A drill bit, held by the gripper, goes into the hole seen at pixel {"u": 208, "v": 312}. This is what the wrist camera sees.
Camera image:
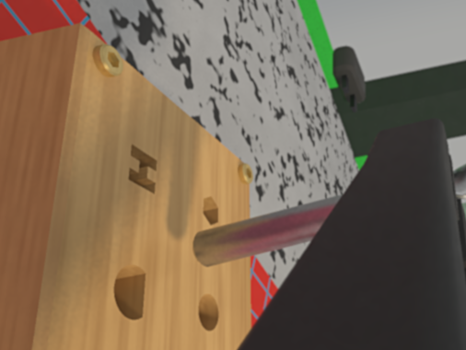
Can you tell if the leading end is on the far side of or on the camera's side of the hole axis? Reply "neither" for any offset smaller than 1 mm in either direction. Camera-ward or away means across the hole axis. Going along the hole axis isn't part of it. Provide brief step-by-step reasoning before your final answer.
Leading end at (201, 249), hole at (208, 312)
Gap along the axis ≈ 7.1 mm
Pushed straight in, it lands at (170, 255)
Its miss has a component of 29.8 px towards the camera
Scale that way ≈ 2.52 px/mm
Offset = 29.8 / 2.52 = 11.8 mm
Answer: camera's side
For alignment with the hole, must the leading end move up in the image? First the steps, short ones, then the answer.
Leading end at (201, 249), hole at (208, 312)
Gap along the axis ≈ 7.1 mm
Pushed straight in, it lands at (170, 255)
Its miss has a component of 62.6 px up in the image
Scale that way ≈ 4.4 px/mm
Offset = 62.6 / 4.4 = 14.2 mm
Answer: no
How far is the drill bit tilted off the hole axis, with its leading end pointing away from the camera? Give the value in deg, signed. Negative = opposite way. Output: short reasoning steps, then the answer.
If it were straight, the drill bit would be seen about 61° from end-on
It's seen about 59° from end-on
Its tail end leans 61 - 59 = 2° towards the camera, so its leading end points away from the camera
Answer: 2
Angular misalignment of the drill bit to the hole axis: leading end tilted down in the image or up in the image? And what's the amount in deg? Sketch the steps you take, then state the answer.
Leading end at (201, 249)
50 mm back along its center line: (423, 193)
If it were straight, that would be at (426, 206)
The difference has a component of 13.4 px up in the image
At about 4.78 px/mm, that's 13.4 / 4.78 = 2.8 mm
Its tail end leans asin(2.8 / 50) = 3° that way, so its leading end points down in the image
Answer: down, 3°
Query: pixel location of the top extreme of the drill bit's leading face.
(198, 235)
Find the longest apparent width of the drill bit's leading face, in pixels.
29 px
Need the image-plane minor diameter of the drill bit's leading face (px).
17 px
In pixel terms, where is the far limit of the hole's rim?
(218, 309)
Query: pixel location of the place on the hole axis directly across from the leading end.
(237, 307)
